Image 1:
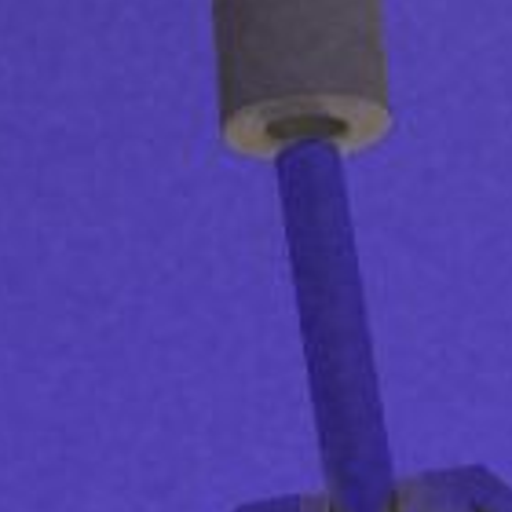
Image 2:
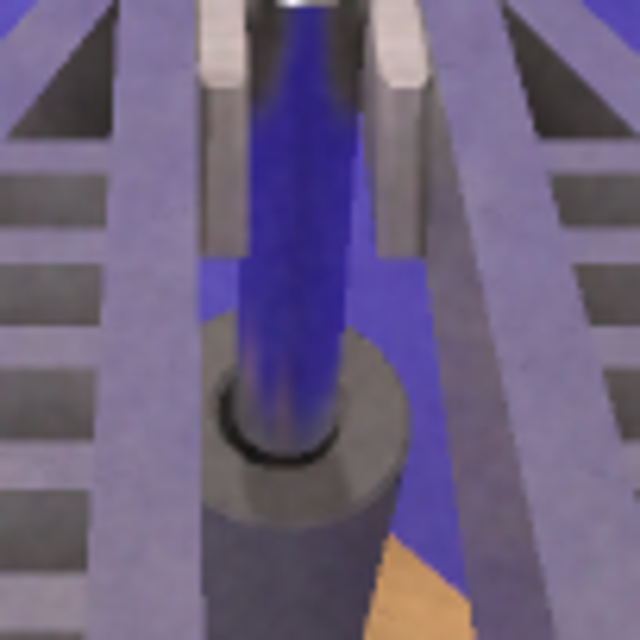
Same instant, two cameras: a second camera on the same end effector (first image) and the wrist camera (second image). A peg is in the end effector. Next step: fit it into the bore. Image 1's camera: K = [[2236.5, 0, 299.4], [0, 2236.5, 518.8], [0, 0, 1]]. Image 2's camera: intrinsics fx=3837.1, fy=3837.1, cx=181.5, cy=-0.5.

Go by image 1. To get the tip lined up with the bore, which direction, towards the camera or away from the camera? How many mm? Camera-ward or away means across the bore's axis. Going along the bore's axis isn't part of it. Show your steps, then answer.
Image 1: tip at (306, 153), bore at (306, 132)
Image 2: tip at (285, 411), bore at (280, 410)
Let g be the gap along the axis, d the offset away from image 1's camera, and s the offset to the right in image 1
s ≈ -0.1 mm
In image 1 it looks 1.6 mm out along the axis: 0.93 g + 0.36 d = 1.6
In image 2 it looks 0.0 mm out along the axis: 0.56 g + 0.82 d - 0.09 s = 0.0
Solving: g = 2.3 mm, d = -1.6 mm
Answer: 1.6 mm away
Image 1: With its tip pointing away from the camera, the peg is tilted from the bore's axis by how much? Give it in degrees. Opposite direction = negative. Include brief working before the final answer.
If it were straight, the peg would be seen about 69° from end-on
It's seen about 64° from end-on
Its back end leans 69 - 64 = 5° towards the camera, so its tip points away from the camera
Answer: 5
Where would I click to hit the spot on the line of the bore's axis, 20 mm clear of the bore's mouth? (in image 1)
(324, 379)
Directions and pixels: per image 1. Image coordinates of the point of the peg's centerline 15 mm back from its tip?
(335, 332)
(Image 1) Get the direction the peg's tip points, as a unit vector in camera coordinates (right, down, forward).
[-0.14, -0.95, 0.29]
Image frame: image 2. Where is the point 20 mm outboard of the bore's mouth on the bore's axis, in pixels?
(326, 172)
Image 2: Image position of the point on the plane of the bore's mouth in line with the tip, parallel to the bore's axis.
(280, 437)
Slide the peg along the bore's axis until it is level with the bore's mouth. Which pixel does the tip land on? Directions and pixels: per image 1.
(304, 124)
